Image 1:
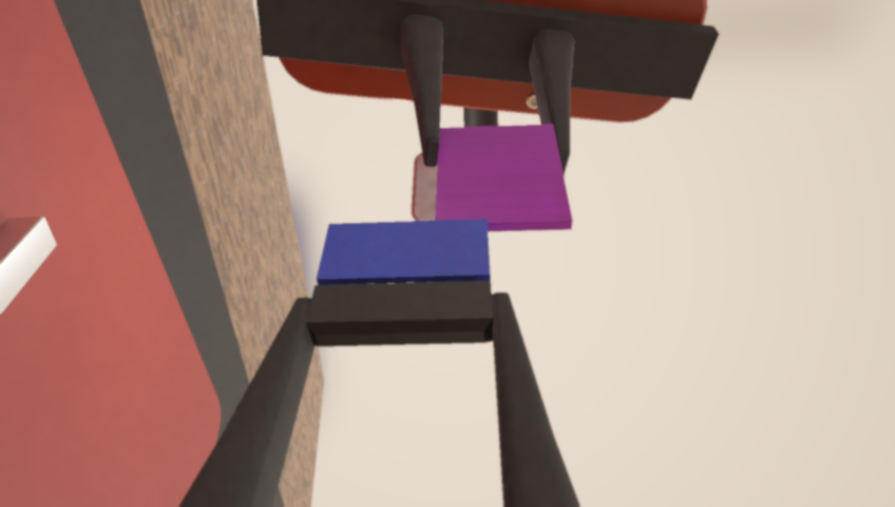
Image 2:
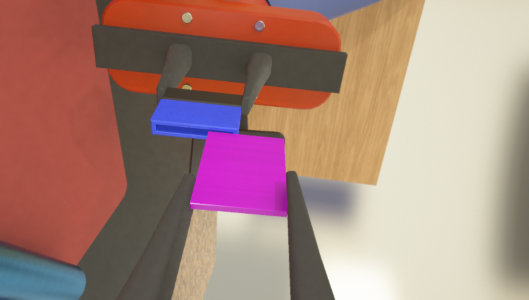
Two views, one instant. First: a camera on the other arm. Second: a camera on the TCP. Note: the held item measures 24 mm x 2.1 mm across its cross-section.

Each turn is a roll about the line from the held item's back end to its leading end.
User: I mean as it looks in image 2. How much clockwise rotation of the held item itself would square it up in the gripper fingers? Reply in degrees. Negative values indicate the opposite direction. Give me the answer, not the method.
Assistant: -9

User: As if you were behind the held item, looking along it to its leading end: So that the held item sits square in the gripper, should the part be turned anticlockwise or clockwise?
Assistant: anticlockwise

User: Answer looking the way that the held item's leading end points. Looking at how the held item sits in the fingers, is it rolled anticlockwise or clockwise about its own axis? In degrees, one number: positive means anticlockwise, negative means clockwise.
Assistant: -9

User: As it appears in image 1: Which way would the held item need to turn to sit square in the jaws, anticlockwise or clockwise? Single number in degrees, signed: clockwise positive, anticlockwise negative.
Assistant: +9
